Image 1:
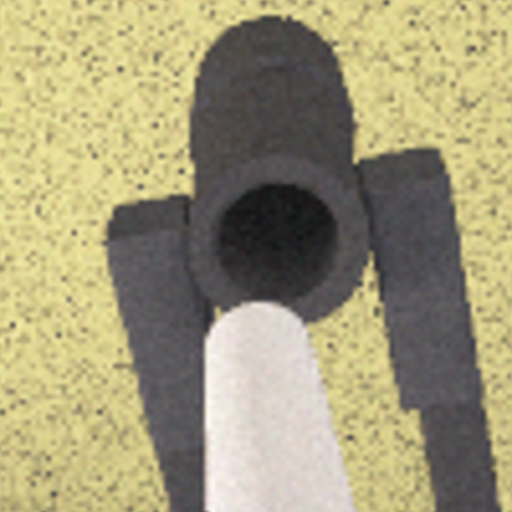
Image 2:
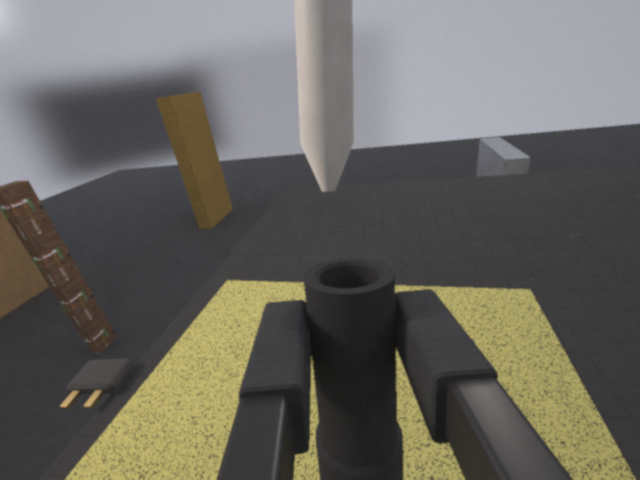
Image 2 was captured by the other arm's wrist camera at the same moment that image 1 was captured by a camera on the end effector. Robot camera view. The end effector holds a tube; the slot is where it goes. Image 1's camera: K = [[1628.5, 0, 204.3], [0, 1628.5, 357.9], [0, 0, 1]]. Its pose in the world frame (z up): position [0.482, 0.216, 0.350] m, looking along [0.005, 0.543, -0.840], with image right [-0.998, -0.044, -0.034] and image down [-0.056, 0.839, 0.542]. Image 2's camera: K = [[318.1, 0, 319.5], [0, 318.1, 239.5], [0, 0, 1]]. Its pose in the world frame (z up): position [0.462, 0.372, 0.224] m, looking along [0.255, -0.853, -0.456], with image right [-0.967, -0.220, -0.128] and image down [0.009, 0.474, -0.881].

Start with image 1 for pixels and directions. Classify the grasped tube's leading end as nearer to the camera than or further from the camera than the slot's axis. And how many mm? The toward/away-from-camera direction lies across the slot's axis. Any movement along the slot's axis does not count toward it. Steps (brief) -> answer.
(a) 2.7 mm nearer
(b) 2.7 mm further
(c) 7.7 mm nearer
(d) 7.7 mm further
Image 1: tip at (254, 328), slot at (278, 245)
Image 2: tip at (328, 191), slot at (348, 273)
Let g be the gap along the axis, d the offset away from image 1's camera, and s the offset to the right in image 1
s ≈ -3.0 mm
In image 1 it looks 8.8 mm out along the axis: 0.31 g + 0.95 d + 0.02 s = 8.8
In image 2 it looks 17.8 mm out along the axis: 0.92 g - 0.39 d - 0.03 s = 17.8
Solving: g = 20.4 mm, d = 2.7 mm
Final answer: b
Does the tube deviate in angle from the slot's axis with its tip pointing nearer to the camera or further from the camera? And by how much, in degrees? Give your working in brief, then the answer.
Tip at (254, 328)
30 mm back along its center line: (268, 419)
If it were straight, that would be at (256, 448)
The difference has a component of 27.7 px nearer to the camera
At about 10.1 px/mm, that's 27.7 / 10.1 = 2.7 mm
Its rear end leans asin(2.7 / 30) = 5° that way, so its tip points further from the camera
Final answer: further, 5 deg
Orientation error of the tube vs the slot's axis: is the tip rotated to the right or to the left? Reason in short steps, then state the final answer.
Tip at (254, 328)
30 mm back along its center line: (268, 419)
If it were straight, that would be at (256, 448)
The difference has a component of 12.5 px to the right
At about 11.12 px/mm, that's 12.5 / 11.12 = 1.1 mm
Its rear end leans asin(1.1 / 30) = 2° that way, so its tip points to the left
Final answer: left
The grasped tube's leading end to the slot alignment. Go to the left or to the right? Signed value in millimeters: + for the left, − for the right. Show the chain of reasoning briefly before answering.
Tip at (254, 328), slot at (278, 245)
Gap along the axis ≈ 20.4 mm
Pushed straight in, it lands at (254, 267)
Its miss has a component of 25.2 px to the left
Scale that way ≈ 8.44 px/mm
Offset = 25.2 / 8.44 = 3.0 mm
Final answer: -3.0
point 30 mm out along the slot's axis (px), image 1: (284, 337)
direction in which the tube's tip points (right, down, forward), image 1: [-0.01, -0.29, 0.96]
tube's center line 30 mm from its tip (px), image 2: (324, 36)
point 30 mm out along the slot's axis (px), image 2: (340, 143)
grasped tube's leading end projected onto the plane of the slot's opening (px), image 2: (335, 278)
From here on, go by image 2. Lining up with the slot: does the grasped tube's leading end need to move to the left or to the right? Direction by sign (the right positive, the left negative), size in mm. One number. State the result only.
3.3
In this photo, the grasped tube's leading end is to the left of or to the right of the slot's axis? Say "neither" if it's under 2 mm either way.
left
